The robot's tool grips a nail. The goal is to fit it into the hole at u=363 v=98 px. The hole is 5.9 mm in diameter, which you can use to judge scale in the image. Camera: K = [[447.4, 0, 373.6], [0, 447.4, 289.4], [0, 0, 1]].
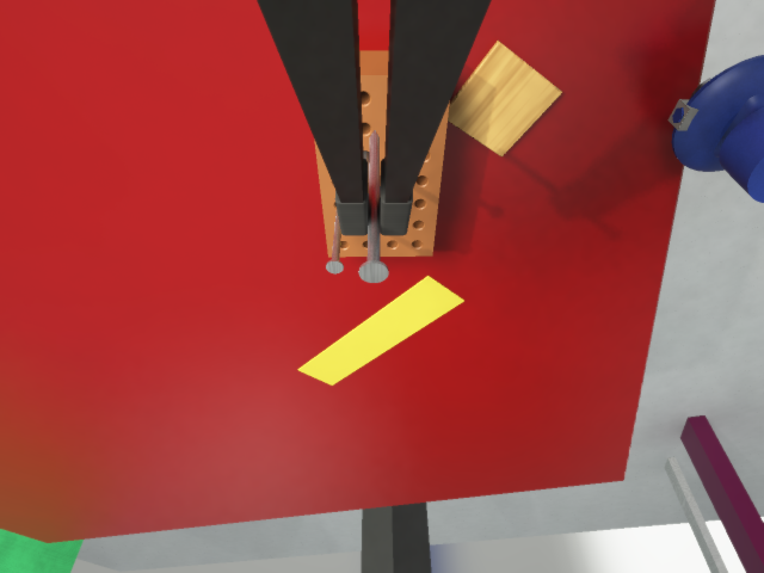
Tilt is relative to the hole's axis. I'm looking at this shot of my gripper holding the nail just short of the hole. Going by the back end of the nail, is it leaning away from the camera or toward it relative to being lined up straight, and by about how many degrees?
Away from the camera, 3°
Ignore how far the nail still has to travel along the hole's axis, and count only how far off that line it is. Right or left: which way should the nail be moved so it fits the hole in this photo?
left
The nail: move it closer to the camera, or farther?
Farther
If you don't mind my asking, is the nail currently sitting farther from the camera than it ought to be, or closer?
closer
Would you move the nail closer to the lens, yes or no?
No
